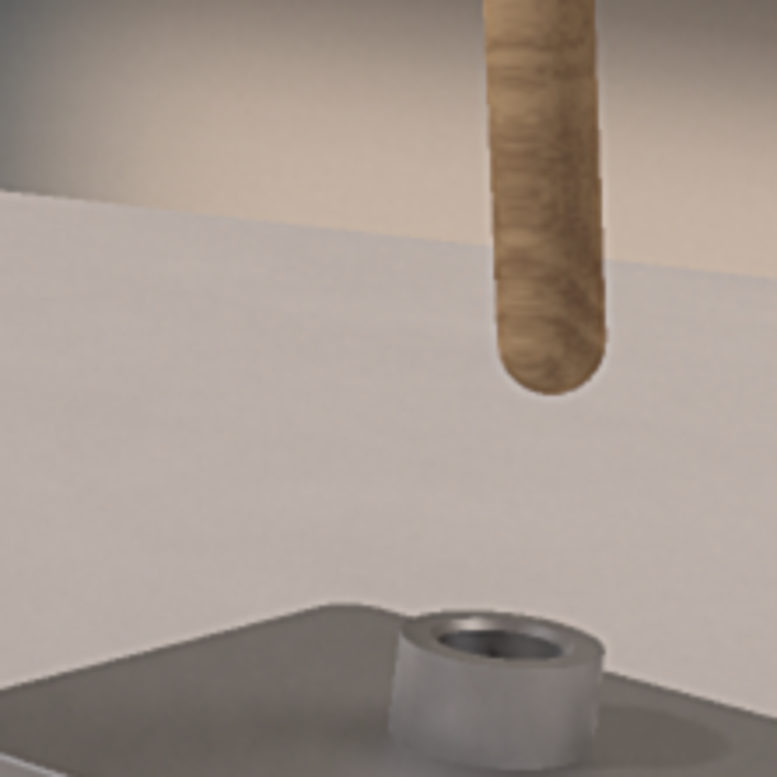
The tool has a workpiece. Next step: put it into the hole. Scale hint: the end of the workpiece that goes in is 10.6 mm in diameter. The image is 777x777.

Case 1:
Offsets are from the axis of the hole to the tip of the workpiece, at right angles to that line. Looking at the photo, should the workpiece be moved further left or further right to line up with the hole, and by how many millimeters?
Further left, 2.1 mm
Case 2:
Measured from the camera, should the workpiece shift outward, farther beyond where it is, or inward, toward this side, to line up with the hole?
Inward
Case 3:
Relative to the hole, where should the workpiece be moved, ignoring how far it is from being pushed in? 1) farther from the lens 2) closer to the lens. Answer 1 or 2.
2
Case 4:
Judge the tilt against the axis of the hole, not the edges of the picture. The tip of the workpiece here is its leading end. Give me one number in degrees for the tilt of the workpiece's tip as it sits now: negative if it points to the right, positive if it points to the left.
-9°
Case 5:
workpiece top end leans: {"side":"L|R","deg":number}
{"side":"L","deg":9}
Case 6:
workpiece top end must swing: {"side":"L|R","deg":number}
{"side":"R","deg":9}
